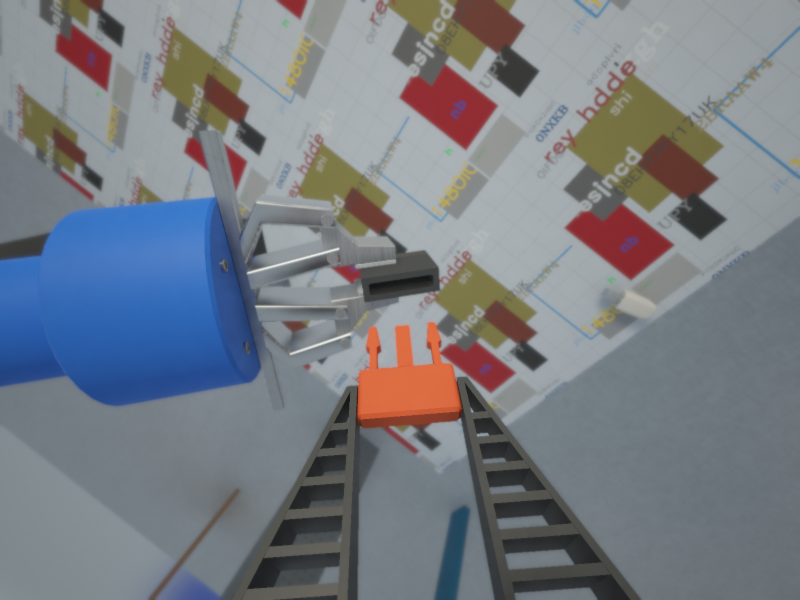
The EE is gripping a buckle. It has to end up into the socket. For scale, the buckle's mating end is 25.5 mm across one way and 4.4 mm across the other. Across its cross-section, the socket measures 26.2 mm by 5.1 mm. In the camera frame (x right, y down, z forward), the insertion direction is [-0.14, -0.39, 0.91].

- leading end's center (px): [402, 328]
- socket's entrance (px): [401, 285]
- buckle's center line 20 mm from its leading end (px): [406, 376]
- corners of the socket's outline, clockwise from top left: [368, 283], [433, 274], [433, 286], [369, 295]
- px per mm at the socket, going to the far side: 2.3
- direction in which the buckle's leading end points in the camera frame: [-0.05, -0.68, 0.73]
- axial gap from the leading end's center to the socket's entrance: 21.9 mm
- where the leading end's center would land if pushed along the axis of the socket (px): [393, 303]
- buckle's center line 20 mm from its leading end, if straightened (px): [412, 359]

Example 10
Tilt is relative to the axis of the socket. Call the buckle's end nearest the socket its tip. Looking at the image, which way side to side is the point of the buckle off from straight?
Right

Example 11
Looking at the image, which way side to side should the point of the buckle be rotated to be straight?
Left

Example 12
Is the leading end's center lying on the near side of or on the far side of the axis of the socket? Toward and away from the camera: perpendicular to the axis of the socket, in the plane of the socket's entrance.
far side

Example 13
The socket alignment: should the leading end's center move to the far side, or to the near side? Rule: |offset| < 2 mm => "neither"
near side

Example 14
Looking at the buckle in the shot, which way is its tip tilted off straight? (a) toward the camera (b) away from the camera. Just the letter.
a
